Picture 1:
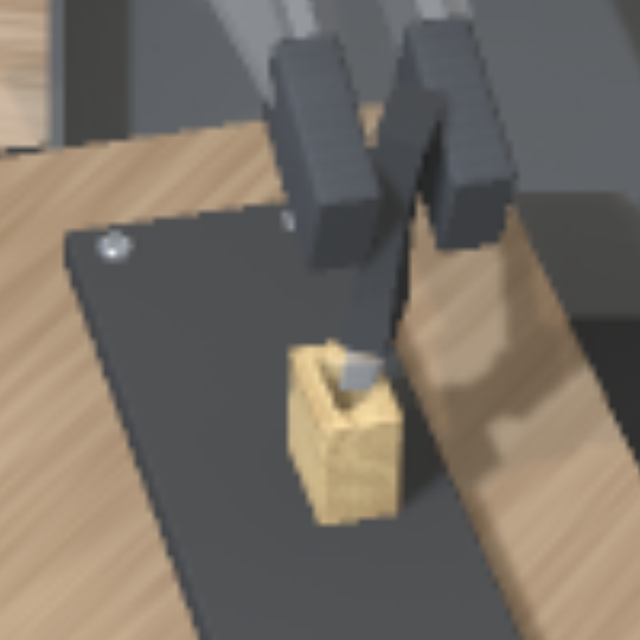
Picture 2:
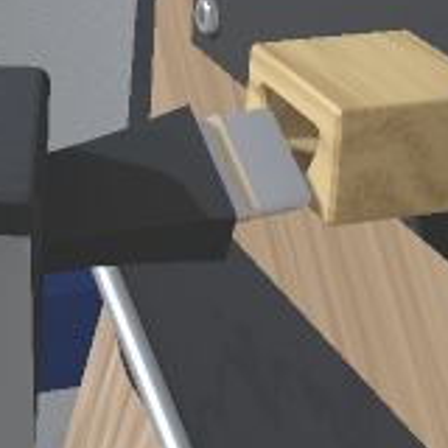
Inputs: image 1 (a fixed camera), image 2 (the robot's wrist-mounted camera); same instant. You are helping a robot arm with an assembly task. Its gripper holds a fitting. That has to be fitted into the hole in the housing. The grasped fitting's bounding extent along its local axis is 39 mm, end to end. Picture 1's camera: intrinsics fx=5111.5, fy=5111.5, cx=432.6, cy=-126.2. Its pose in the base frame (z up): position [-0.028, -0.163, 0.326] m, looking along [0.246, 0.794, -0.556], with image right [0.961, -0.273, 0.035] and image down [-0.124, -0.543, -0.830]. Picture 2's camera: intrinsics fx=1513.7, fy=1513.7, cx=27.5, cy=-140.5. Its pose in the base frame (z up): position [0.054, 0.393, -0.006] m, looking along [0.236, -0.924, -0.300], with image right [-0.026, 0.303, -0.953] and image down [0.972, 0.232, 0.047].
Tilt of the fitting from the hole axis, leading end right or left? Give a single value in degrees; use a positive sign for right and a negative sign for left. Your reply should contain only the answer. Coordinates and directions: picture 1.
-6

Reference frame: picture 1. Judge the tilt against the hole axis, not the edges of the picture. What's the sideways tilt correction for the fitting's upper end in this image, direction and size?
Left, 6°

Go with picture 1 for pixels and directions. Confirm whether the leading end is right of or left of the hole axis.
right

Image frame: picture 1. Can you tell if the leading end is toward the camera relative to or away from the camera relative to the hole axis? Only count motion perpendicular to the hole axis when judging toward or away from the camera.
away

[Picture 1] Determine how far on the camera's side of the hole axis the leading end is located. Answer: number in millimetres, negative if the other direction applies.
-1.7

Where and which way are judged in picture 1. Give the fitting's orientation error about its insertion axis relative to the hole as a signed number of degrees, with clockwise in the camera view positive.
29°

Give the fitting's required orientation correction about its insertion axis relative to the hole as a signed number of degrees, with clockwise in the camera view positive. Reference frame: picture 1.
-29°

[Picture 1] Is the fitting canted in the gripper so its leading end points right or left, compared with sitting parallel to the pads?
left

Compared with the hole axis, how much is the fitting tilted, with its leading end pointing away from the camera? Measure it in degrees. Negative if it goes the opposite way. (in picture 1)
1
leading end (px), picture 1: [363, 370]
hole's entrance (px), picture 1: [346, 381]
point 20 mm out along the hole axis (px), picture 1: [350, 248]
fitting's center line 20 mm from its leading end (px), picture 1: [387, 240]
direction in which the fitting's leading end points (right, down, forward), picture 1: [-0.15, 0.81, 0.56]
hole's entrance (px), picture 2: [287, 131]
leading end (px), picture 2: [286, 165]
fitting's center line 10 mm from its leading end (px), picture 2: [171, 188]
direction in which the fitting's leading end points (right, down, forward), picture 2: [0.96, -0.14, 0.23]
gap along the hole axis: 0.4 mm
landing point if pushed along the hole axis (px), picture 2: [291, 164]
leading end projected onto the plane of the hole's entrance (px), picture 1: [363, 372]
